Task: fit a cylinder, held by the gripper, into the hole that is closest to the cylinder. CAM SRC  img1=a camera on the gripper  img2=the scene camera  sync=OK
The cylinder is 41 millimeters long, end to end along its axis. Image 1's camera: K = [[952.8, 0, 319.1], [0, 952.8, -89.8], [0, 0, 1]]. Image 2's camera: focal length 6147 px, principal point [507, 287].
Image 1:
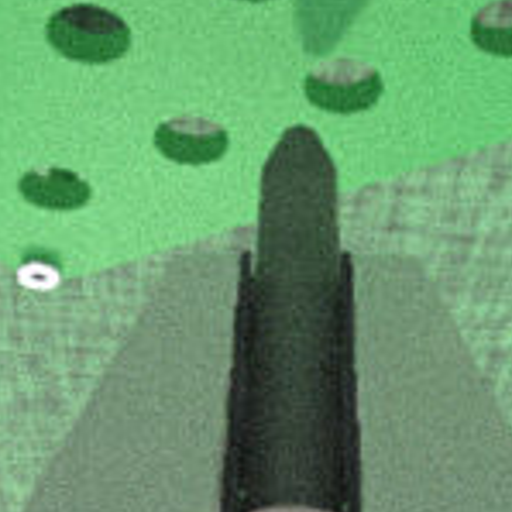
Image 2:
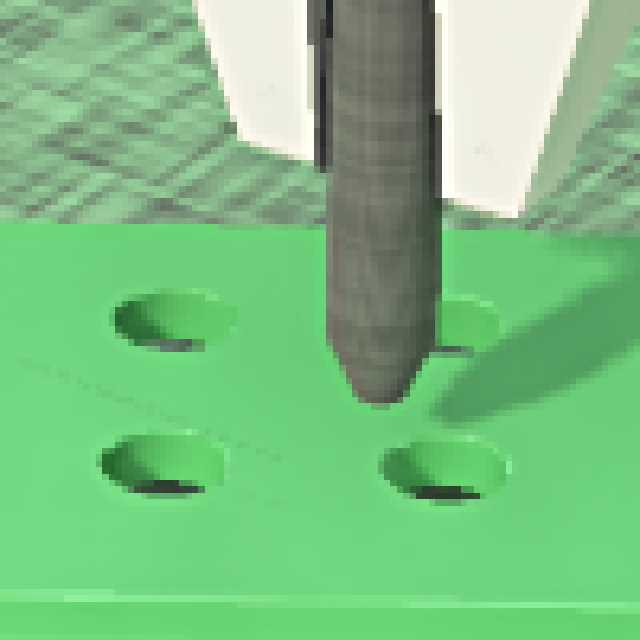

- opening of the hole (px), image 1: [343, 87]
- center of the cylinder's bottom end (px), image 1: [300, 135]
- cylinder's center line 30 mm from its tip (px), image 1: [294, 394]
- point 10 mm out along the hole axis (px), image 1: [345, 155]
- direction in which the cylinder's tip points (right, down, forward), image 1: [0.00, -0.62, 0.79]
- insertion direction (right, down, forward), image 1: [0.00, -0.62, 0.78]
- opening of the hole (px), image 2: [446, 466]
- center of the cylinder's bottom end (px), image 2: [380, 392]
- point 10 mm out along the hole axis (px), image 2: [449, 357]
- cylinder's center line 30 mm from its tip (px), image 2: [389, 52]
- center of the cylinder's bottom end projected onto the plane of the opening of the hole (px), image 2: [378, 458]
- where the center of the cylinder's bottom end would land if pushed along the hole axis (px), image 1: [300, 96]
